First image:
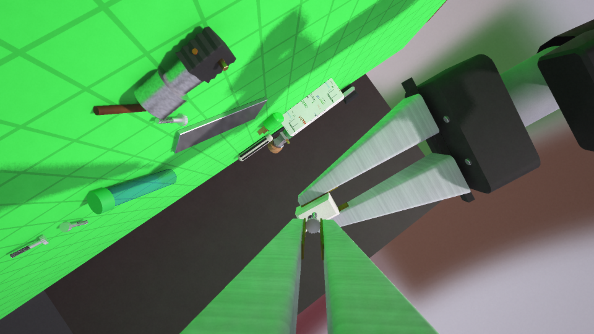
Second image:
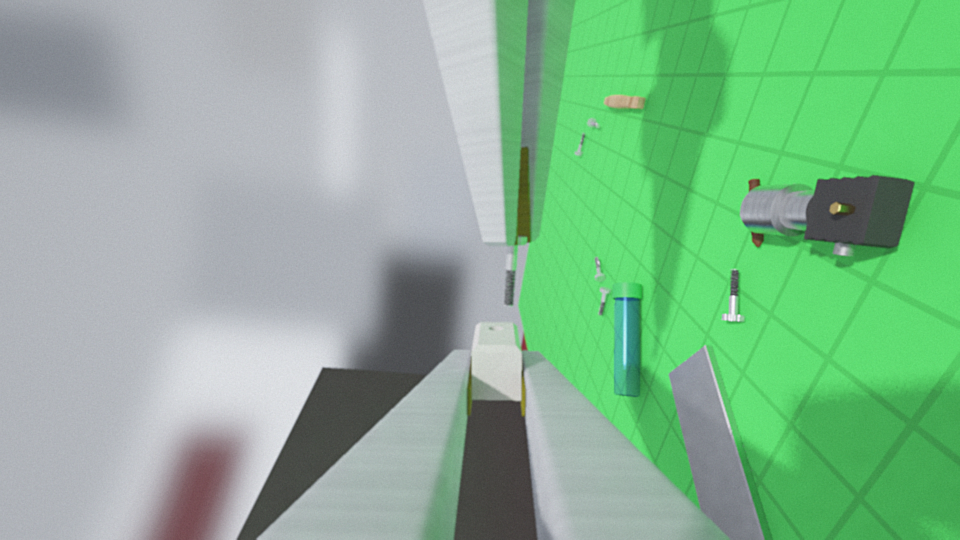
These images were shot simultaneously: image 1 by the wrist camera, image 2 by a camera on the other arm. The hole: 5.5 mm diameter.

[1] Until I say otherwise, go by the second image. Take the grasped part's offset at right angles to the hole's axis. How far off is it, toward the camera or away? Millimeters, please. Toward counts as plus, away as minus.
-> +5.4 mm
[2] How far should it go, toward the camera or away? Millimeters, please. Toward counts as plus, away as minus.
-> -5.4 mm
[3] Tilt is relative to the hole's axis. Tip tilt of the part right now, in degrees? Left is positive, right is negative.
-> +3.6°
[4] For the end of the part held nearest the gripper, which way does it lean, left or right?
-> right
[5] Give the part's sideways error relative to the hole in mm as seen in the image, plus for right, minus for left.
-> +4.6 mm
